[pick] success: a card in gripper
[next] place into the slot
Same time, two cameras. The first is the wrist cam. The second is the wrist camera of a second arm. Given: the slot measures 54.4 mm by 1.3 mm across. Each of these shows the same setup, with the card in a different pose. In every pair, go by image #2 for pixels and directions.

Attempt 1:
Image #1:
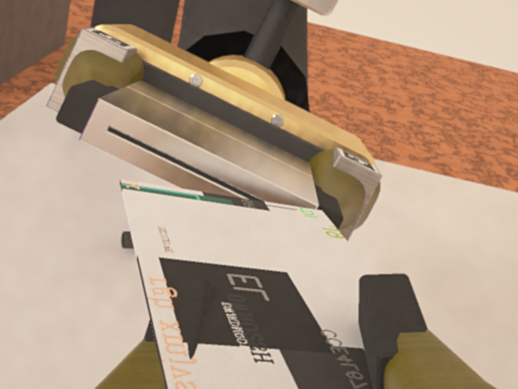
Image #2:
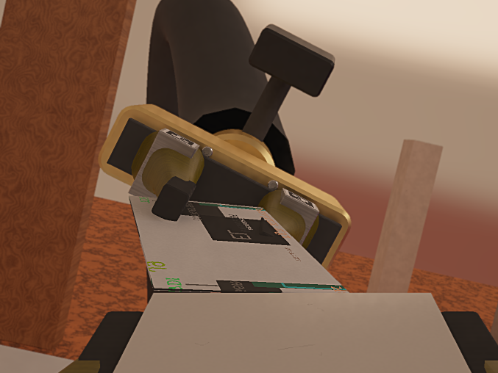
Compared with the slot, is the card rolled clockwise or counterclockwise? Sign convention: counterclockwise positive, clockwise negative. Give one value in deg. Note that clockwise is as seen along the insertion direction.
+11

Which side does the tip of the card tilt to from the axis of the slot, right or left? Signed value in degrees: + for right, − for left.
+19

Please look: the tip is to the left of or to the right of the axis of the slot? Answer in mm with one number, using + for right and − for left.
-8.7

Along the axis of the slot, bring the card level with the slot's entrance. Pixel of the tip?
(255, 315)

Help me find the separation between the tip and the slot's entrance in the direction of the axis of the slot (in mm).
11.6 mm

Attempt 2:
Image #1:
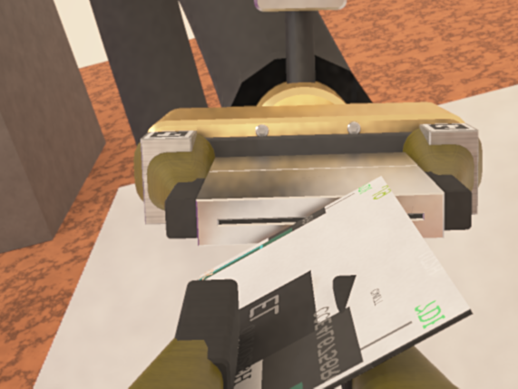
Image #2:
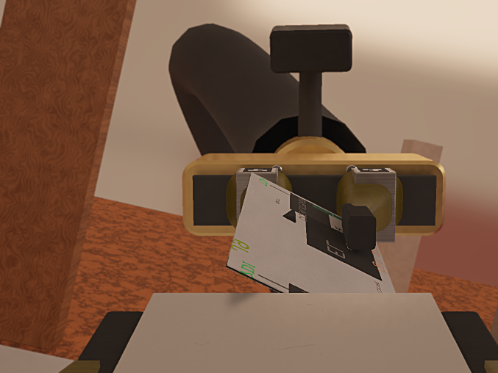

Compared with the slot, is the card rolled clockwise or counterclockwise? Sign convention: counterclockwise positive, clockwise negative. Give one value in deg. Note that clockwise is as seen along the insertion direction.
+28

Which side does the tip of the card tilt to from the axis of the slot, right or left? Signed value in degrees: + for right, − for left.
0

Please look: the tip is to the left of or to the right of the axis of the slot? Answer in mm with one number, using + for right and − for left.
+7.9

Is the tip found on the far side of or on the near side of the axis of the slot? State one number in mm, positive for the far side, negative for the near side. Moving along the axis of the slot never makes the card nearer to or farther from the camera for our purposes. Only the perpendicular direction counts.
+1.3

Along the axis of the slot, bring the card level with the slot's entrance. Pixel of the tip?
(325, 319)

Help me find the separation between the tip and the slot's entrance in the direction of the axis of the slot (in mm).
2.9 mm
